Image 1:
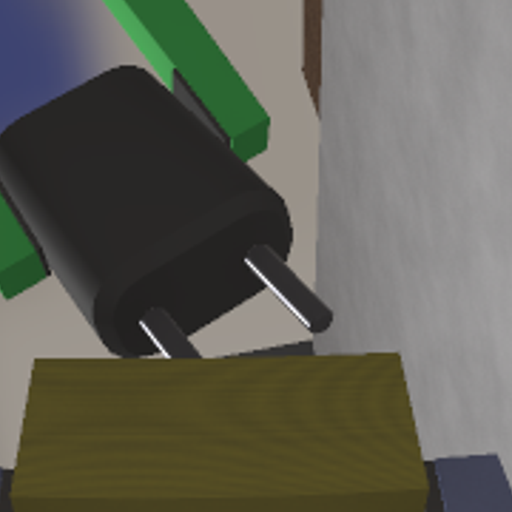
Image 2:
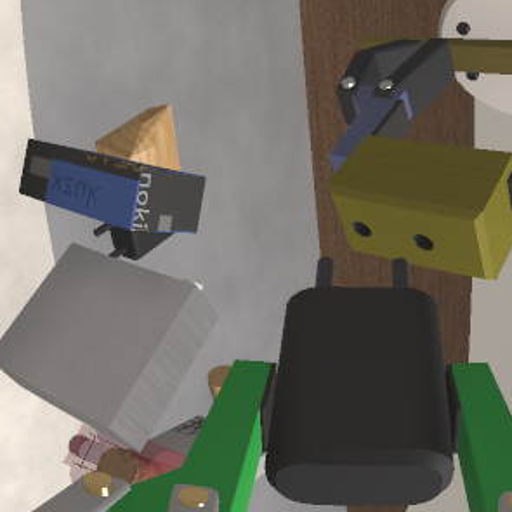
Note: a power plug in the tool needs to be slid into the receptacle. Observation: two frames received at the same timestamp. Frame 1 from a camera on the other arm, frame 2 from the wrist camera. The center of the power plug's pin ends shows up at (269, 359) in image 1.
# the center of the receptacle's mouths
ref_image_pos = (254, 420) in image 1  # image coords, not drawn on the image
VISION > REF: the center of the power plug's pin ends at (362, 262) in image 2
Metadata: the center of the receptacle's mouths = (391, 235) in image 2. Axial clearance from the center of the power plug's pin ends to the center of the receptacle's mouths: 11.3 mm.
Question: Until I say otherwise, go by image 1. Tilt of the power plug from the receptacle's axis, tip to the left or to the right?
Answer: right
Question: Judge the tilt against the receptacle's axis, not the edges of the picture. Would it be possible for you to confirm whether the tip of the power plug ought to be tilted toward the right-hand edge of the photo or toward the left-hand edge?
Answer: It ought to be tilted toward the left-hand edge.
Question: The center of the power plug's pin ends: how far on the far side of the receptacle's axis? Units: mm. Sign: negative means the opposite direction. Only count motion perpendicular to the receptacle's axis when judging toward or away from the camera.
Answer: -0.4
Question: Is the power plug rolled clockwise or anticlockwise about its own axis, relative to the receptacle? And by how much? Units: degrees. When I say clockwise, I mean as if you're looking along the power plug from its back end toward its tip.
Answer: 14 degrees clockwise
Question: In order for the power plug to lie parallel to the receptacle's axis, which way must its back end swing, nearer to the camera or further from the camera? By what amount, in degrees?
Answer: 6 degrees further
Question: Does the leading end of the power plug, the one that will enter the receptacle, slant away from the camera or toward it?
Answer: away
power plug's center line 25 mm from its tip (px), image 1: (182, 259)
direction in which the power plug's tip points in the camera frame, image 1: [0.52, 0.48, -0.71]
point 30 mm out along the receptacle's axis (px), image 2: (334, 319)
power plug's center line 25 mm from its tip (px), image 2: (361, 334)
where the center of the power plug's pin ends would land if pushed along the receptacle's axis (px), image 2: (383, 232)
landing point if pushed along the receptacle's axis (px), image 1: (273, 417)
